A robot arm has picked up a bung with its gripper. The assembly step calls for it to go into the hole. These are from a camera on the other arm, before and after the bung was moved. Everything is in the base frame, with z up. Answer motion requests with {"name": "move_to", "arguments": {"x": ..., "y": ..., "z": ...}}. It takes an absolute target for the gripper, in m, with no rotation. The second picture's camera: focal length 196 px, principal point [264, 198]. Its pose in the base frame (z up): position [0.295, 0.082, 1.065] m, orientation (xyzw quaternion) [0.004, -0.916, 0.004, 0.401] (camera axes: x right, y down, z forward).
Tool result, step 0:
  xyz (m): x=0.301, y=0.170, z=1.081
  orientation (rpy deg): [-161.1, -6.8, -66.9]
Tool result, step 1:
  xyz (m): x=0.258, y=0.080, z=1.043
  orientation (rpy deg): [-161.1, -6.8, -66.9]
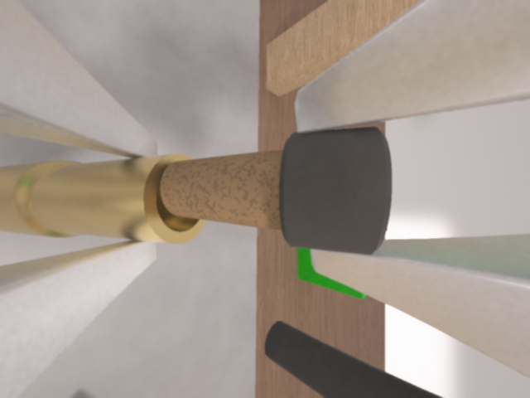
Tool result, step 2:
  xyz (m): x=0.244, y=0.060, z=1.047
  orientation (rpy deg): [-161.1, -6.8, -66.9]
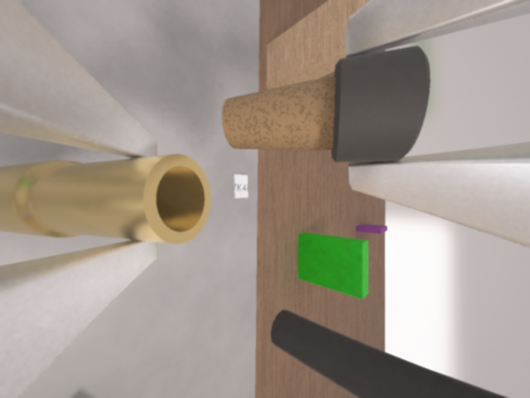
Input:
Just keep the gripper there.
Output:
{"name": "move_to", "arguments": {"x": 0.244, "y": 0.060, "z": 1.047}}
